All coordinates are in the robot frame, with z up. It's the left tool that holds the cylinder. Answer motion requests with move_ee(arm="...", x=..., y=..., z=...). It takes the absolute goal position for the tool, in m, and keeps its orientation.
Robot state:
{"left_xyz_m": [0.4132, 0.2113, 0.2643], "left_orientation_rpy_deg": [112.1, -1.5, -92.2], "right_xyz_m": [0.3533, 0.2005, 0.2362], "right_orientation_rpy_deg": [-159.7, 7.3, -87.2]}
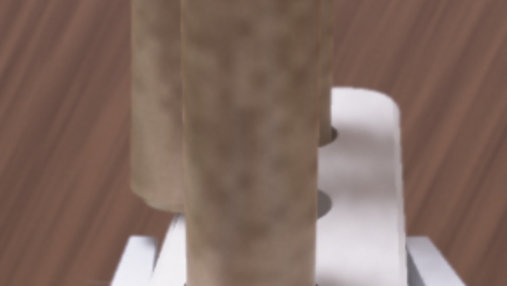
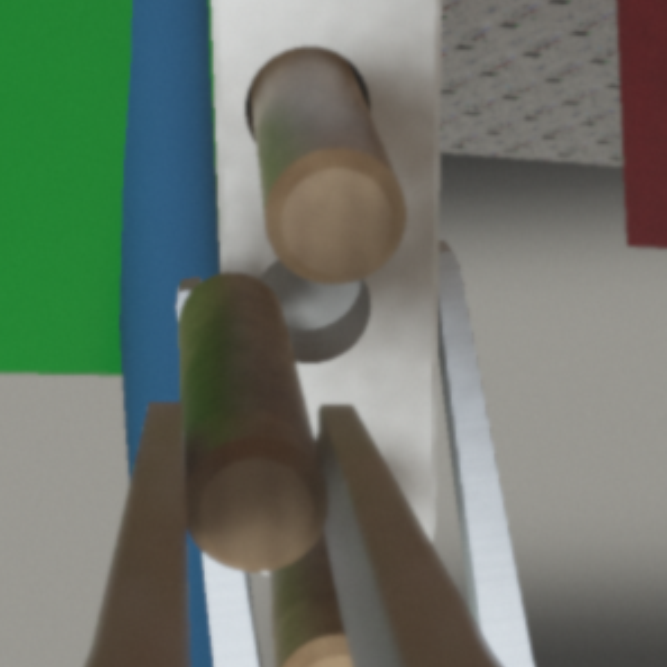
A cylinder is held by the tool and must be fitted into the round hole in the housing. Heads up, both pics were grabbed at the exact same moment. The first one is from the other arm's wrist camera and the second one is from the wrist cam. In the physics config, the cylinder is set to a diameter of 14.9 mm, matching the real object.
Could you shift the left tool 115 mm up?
move_ee(arm="left", x=0.4132, y=0.2113, z=0.3793)

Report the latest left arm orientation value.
[112.1, -1.5, -92.2]
